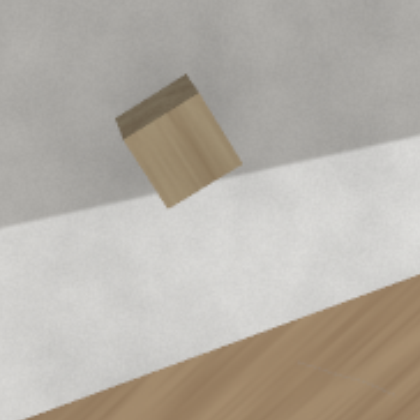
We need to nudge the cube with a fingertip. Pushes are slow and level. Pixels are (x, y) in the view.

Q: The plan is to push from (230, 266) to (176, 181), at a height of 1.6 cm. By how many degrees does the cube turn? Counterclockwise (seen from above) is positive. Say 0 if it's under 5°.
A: -32
